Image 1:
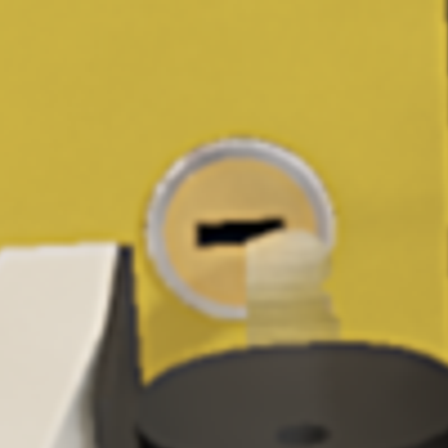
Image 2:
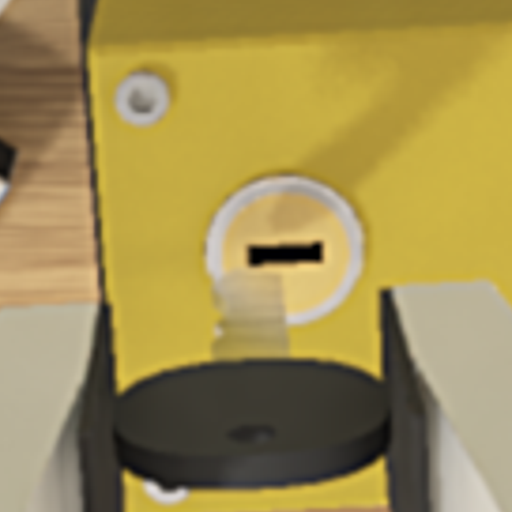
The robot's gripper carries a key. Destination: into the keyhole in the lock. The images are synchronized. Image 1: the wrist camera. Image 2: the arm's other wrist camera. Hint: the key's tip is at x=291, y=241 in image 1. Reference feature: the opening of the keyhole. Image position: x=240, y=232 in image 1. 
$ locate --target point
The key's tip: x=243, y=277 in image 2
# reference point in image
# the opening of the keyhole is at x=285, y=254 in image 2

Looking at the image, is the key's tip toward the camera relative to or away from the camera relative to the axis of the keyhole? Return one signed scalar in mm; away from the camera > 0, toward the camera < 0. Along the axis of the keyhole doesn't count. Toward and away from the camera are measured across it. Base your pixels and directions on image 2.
0.2

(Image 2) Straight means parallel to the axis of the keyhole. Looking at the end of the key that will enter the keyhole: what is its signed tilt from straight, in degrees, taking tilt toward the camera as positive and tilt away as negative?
-3°

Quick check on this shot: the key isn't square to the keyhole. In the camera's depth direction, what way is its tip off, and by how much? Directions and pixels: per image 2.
Away from the camera, 3°
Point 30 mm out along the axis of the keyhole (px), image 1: x=238, y=328
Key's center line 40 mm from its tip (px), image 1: x=300, y=406
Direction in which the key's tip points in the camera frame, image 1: [-0.01, -0.24, 0.97]
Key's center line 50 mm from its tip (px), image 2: x=253, y=454
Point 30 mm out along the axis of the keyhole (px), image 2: x=297, y=358
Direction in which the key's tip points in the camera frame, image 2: [-0.01, -0.24, 0.97]
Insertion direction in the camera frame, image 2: [-0.01, -0.29, 0.96]
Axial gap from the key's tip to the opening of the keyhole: 5.6 mm
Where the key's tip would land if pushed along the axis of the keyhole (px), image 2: x=242, y=259
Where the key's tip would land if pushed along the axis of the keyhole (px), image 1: x=290, y=225
